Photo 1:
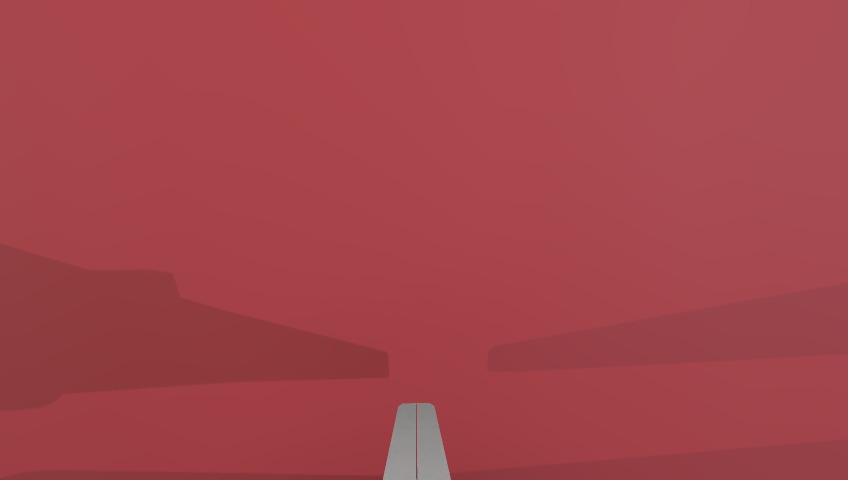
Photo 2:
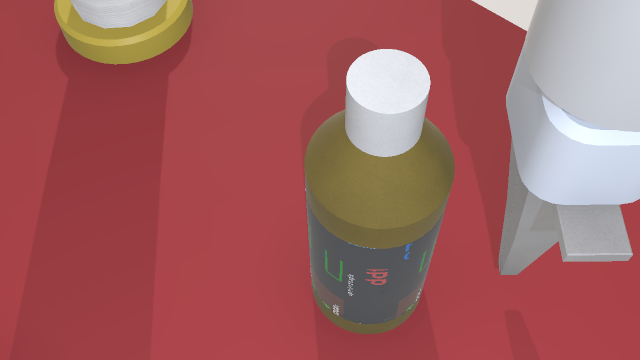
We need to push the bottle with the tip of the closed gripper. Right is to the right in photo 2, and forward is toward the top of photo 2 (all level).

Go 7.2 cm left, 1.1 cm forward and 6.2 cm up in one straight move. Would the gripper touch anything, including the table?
Yes.
